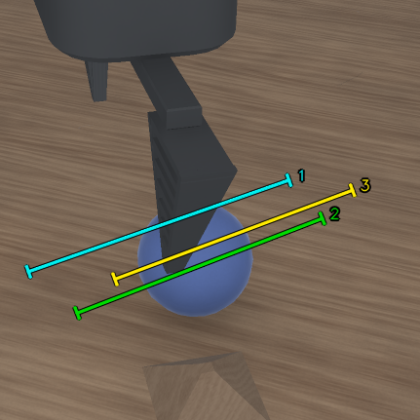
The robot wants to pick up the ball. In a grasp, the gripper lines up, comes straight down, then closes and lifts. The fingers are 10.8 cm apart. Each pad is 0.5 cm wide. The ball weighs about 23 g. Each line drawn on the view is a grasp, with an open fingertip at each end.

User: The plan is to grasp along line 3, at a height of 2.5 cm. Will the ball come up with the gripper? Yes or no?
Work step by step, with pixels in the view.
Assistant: Open fingertips: [114, 279] and [352, 190]
Way in: clear.
The fingers overlap it by 1.6 cm from their tips.
Width at the pads: 3.9 cm
Once gripped, the pads press on it about 10° from head-on.
Weight: about 23 g
Center of mass: [195, 258], 0.1 cm horizontally from the middle of where it's gripped
The pads can hold that.
Answer: Yes
